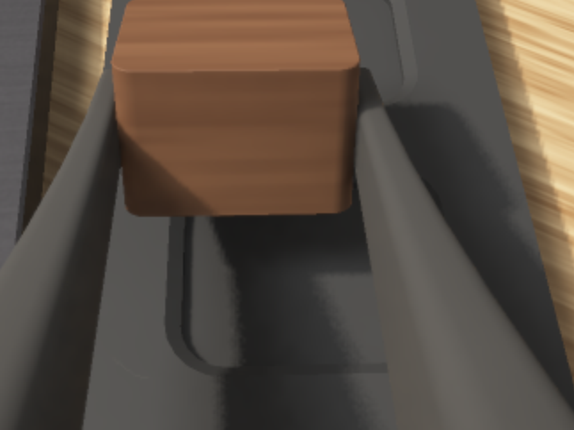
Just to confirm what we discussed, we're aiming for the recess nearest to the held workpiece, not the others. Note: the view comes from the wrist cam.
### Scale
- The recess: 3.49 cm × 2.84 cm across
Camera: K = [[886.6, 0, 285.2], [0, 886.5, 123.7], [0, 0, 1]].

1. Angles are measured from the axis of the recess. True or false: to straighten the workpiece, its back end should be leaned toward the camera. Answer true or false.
true

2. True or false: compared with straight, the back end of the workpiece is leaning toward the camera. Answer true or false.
false

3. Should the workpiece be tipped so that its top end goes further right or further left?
right

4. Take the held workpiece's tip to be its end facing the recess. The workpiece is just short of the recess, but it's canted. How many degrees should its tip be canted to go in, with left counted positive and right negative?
+2°

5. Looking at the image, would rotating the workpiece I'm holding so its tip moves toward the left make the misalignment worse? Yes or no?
No

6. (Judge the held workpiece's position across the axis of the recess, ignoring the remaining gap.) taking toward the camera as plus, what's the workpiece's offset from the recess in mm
-8.7 mm

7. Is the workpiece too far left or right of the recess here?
left

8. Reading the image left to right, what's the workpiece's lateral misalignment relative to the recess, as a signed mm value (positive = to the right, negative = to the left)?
-10.3 mm
